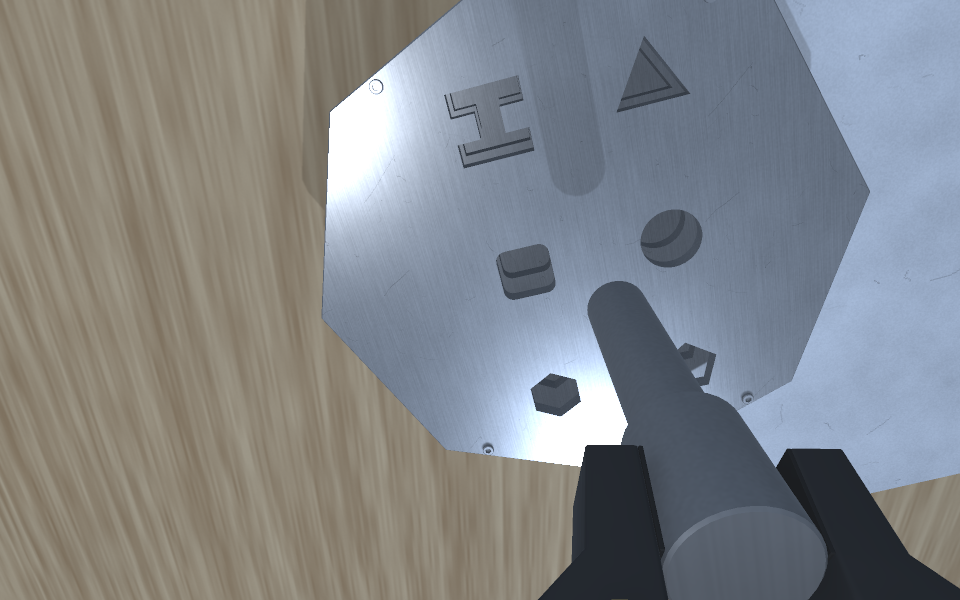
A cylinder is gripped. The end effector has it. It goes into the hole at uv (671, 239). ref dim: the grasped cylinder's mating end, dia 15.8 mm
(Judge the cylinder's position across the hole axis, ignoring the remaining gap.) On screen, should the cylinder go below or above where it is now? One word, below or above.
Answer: above
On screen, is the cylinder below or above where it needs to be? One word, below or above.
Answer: below
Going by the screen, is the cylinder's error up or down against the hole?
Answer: The error is down on the screen.
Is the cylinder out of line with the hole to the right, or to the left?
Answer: left
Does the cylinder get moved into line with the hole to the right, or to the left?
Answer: right
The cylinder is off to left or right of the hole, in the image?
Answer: Left
